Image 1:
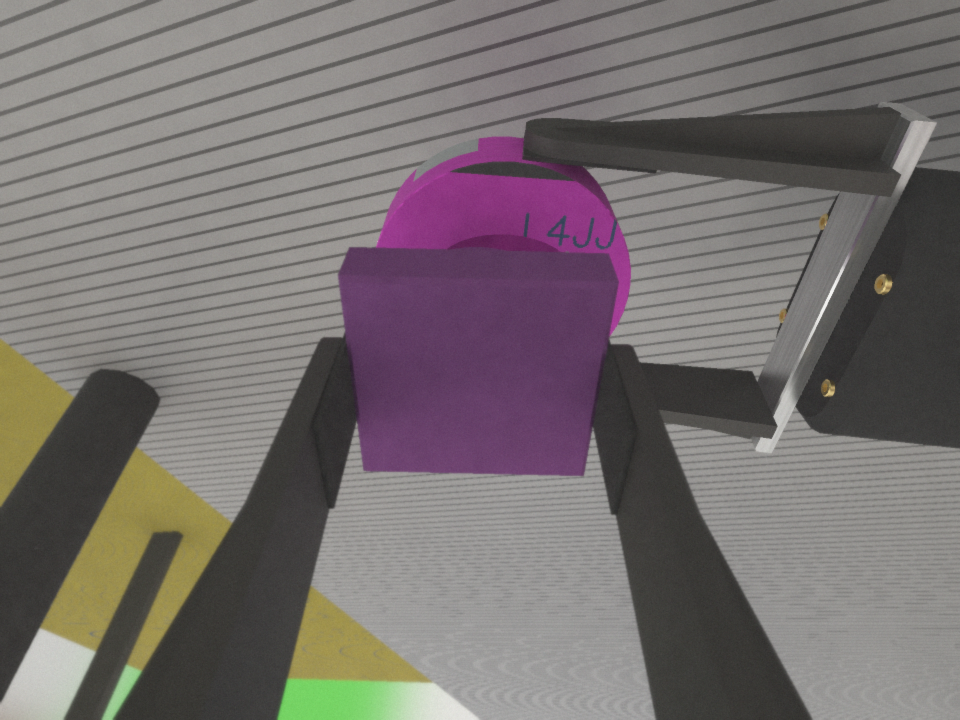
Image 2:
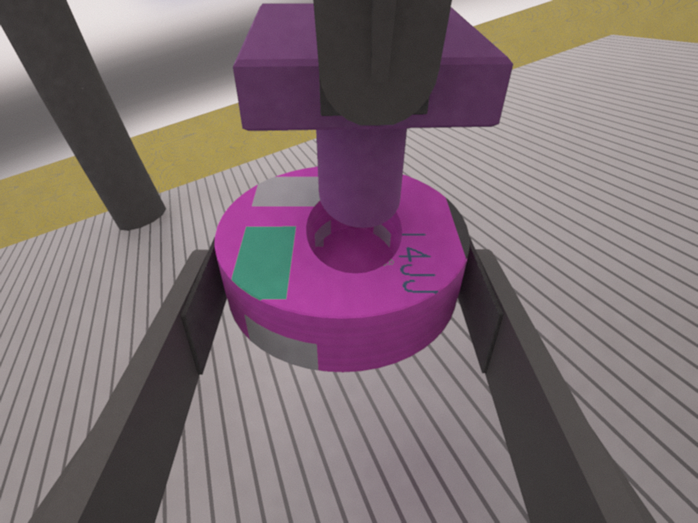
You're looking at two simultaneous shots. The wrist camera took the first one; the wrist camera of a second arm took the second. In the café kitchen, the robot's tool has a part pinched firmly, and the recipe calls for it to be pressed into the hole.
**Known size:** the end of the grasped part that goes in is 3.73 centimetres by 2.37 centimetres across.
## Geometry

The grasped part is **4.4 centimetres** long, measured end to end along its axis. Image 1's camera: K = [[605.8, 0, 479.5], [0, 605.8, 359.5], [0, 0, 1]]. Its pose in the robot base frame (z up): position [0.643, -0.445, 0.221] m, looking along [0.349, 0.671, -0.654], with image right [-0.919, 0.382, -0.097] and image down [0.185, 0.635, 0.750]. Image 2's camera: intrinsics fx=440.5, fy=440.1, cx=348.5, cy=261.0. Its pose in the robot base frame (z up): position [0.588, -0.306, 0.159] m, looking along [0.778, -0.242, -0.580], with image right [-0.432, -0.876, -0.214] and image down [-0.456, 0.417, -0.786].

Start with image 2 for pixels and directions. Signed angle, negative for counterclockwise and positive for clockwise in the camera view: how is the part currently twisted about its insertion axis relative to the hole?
-2.8°
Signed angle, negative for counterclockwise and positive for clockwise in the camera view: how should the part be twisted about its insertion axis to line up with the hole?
2.8°
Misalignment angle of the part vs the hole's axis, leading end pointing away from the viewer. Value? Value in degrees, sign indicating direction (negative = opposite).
0.0
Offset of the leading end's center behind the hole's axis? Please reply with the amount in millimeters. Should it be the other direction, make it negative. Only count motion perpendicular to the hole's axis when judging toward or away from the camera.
7.3
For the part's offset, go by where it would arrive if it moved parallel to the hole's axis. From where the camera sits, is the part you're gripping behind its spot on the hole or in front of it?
Behind
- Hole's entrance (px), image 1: (504,280)
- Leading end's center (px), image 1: (478,287)
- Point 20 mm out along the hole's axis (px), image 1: (506,319)
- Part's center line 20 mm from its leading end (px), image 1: (477,328)
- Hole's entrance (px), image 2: (353,225)
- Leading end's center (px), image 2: (359,190)
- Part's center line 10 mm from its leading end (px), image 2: (359,159)
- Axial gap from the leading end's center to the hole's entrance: 7.6 mm
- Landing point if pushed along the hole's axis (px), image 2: (358,211)
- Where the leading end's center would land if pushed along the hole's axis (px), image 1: (478,273)
